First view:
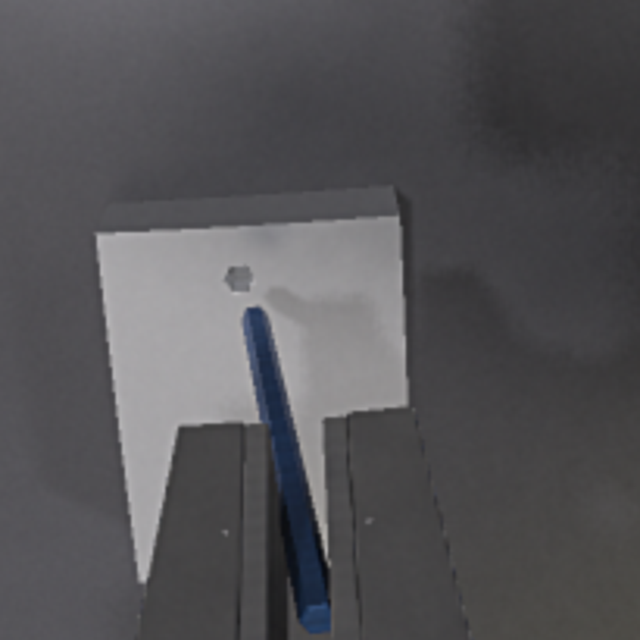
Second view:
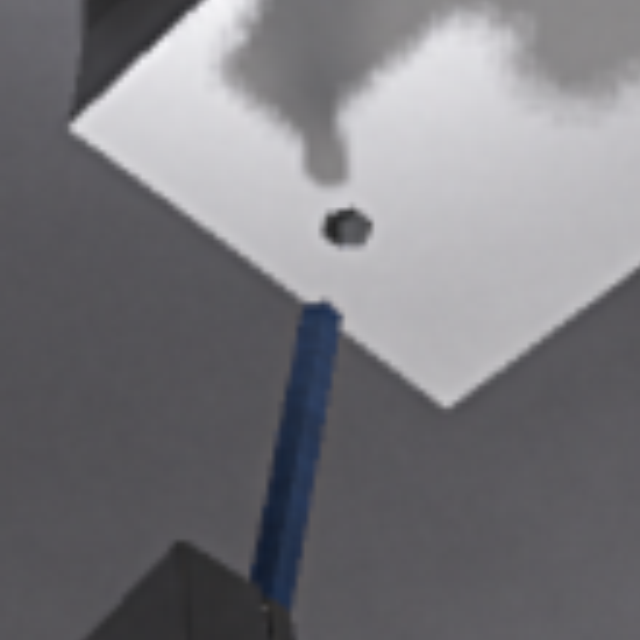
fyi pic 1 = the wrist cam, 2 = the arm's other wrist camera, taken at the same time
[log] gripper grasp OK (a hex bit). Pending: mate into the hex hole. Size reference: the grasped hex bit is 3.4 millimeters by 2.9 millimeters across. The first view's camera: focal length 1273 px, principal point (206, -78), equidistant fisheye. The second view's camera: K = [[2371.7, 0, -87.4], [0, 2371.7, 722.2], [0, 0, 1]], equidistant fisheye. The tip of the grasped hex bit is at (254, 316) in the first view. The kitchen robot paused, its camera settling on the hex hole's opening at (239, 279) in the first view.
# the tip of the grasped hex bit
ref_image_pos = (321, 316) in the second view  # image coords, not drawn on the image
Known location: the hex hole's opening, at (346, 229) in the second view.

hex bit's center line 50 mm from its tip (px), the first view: (302, 541)
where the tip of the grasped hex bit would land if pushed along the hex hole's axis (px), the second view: (323, 211)
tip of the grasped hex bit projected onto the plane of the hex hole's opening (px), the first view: (258, 277)
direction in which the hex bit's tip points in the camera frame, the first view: [-0.05, -0.10, 0.99]
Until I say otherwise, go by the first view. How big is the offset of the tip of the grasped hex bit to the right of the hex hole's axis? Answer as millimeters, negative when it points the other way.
2.4
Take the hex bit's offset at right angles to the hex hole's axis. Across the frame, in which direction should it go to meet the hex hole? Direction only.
left
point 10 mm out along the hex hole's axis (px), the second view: (346, 311)
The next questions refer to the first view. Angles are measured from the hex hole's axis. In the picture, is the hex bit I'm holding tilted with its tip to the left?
Yes
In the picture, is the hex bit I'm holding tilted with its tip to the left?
Yes
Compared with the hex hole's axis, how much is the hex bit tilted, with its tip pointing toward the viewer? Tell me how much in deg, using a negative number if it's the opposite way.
-1
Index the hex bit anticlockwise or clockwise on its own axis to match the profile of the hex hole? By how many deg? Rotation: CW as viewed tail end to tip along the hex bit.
Can't tell exactly from this view: probably between 9° clockwise and 23° anticlockwise. A closer look or another angle would help.
